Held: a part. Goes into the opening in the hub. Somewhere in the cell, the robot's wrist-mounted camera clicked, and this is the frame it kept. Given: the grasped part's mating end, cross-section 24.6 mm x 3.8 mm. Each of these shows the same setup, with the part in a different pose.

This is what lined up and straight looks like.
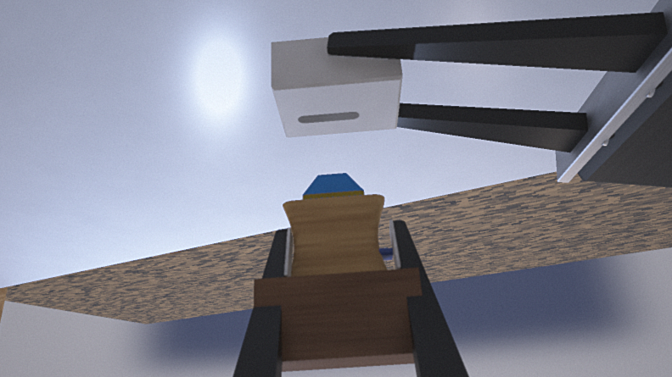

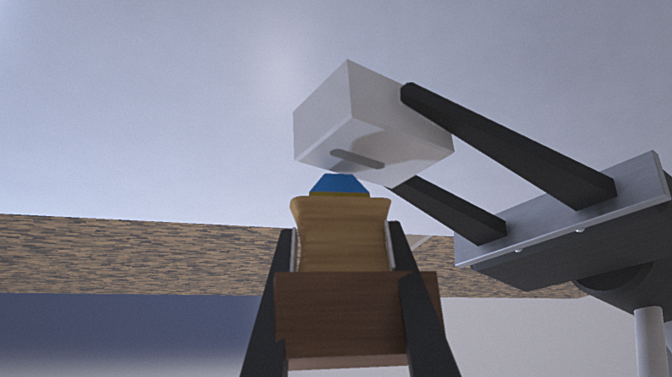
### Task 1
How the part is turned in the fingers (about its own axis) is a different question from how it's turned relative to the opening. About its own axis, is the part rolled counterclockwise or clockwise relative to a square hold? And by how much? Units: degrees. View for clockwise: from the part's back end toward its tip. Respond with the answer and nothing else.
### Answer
13° clockwise
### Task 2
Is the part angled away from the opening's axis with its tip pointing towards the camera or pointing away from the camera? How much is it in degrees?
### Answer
1° away
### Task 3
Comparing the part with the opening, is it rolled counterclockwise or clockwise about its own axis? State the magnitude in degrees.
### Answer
26° counterclockwise
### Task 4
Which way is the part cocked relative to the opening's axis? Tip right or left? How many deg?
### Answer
0°
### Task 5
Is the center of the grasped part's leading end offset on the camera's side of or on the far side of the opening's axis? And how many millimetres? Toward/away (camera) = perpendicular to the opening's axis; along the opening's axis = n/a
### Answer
9 mm to the far side
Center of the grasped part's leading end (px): [338, 174]
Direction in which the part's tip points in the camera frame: [-0.06, -0.92, 0.39]

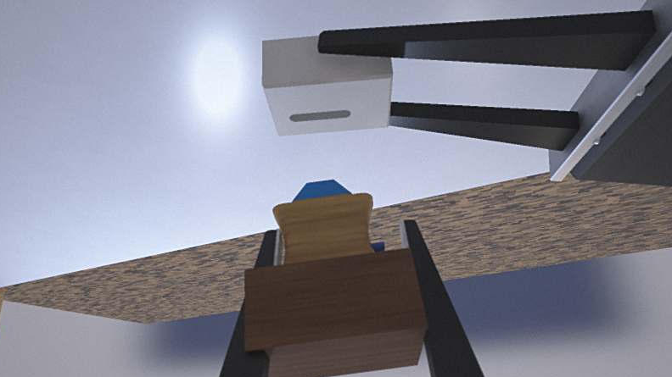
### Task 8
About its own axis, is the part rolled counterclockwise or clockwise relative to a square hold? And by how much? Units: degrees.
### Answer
0°
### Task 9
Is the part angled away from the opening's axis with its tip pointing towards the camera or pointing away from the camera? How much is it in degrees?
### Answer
11° away
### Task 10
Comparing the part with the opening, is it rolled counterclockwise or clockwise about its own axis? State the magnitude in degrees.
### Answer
0°
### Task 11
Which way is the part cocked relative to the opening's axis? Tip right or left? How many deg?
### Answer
3° left
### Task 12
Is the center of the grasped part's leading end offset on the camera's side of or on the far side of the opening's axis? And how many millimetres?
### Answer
5 mm to the far side
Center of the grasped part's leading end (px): [320, 182]
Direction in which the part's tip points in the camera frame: [-0.11, -0.83, 0.54]

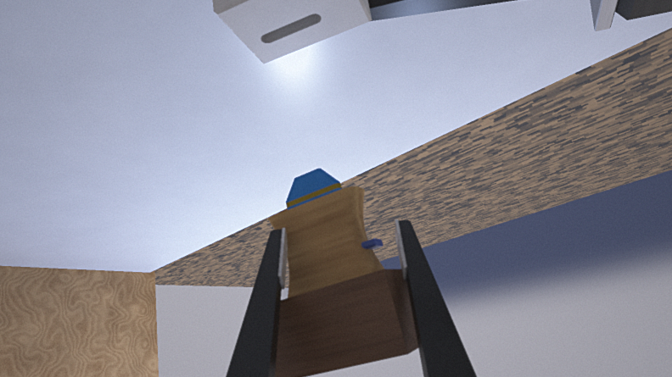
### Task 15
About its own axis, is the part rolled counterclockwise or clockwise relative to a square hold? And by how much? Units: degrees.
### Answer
23° counterclockwise
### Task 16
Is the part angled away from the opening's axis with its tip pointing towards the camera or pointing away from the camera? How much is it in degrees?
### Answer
5° towards
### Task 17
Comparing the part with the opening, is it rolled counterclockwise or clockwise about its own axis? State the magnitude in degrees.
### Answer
5° counterclockwise
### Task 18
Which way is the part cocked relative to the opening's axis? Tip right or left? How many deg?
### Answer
6° left
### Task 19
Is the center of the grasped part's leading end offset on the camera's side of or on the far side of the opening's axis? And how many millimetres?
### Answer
18 mm to the far side
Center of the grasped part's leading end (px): [307, 173]
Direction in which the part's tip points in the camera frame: [-0.25, -0.94, 0.22]

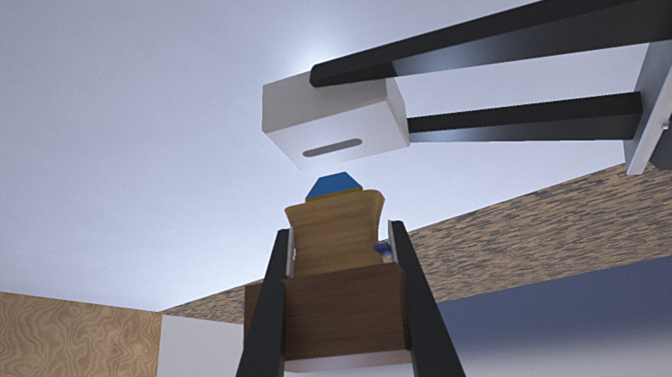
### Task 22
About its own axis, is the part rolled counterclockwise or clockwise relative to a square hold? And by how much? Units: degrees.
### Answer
18° counterclockwise
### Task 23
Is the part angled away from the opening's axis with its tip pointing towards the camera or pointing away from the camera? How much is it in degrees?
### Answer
0°
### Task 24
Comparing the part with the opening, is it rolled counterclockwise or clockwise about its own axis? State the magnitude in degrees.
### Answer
0°
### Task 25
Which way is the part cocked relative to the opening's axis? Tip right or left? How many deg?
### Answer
0°
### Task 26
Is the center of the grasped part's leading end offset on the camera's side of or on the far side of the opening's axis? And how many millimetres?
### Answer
1 mm to the far side
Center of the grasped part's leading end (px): [332, 175]
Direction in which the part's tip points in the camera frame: [-0.05, -0.92, 0.40]

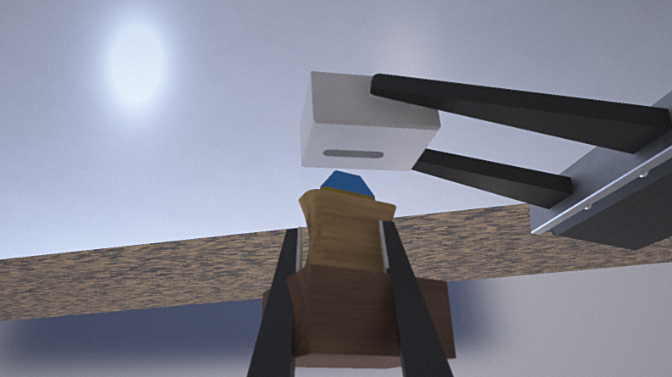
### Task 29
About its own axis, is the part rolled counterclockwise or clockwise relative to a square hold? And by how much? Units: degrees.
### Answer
32° clockwise
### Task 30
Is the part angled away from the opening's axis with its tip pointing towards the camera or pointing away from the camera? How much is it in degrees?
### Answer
1° away
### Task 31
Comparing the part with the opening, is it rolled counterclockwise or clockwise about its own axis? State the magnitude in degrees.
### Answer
18° clockwise
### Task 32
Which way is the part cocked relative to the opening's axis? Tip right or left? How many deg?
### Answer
2° right
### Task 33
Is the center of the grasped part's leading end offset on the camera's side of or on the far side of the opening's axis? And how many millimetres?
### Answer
4 mm to the camera's side
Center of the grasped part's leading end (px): [347, 174]
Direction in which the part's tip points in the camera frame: [-0.02, -0.92, 0.39]

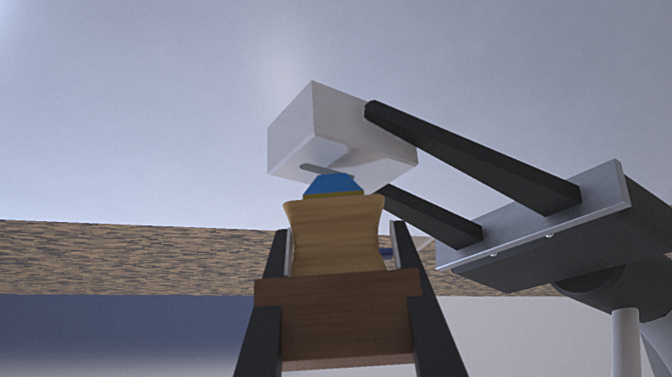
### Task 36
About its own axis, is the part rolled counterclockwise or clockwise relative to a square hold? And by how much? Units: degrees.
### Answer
0°
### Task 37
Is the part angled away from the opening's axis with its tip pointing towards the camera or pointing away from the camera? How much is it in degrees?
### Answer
0°
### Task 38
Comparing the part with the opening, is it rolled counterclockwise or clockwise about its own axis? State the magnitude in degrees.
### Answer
38° counterclockwise
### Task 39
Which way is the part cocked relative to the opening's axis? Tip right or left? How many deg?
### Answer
0°
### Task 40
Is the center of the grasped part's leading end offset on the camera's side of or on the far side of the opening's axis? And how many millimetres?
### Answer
2 mm to the camera's side
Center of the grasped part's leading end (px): [332, 174]
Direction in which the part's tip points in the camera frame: [-0.06, -0.92, 0.38]

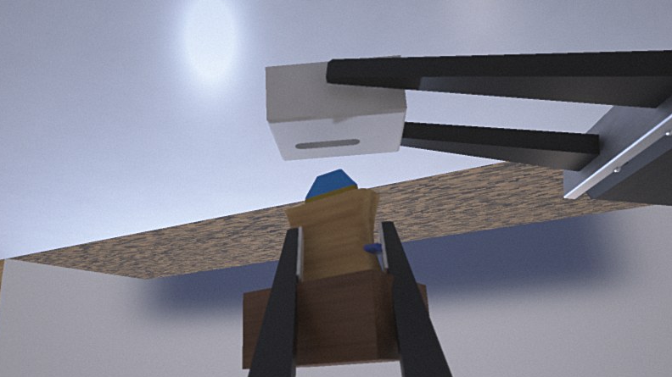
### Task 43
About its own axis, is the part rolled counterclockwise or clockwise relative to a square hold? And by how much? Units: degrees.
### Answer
31° counterclockwise
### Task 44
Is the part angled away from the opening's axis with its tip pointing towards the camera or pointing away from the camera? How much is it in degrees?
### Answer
2° away
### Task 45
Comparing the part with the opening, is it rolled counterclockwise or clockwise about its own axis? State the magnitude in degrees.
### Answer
31° counterclockwise
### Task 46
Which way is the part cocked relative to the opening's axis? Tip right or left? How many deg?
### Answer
0°
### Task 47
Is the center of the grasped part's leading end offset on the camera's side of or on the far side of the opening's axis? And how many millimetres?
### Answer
2 mm to the far side
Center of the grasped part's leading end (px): [329, 173]
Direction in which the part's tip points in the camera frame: [-0.05, -0.95, 0.32]
